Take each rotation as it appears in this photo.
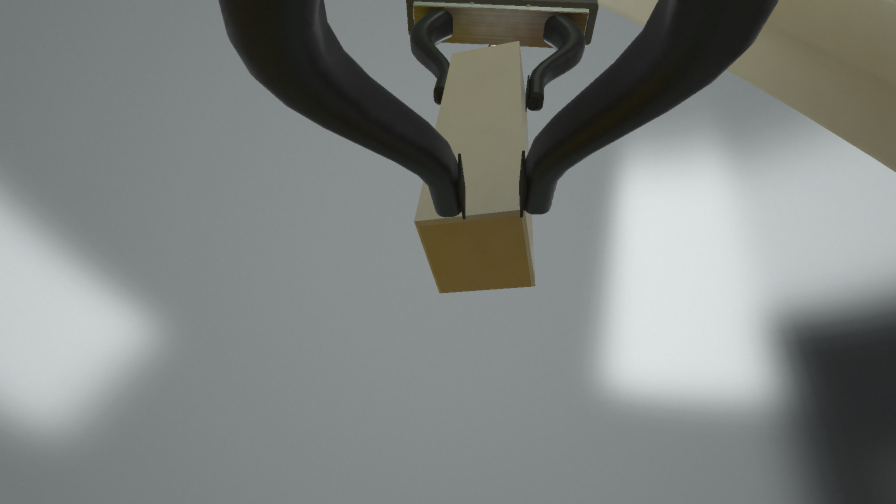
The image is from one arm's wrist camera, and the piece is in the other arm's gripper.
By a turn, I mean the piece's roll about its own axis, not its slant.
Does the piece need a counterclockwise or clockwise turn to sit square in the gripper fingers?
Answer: Clockwise
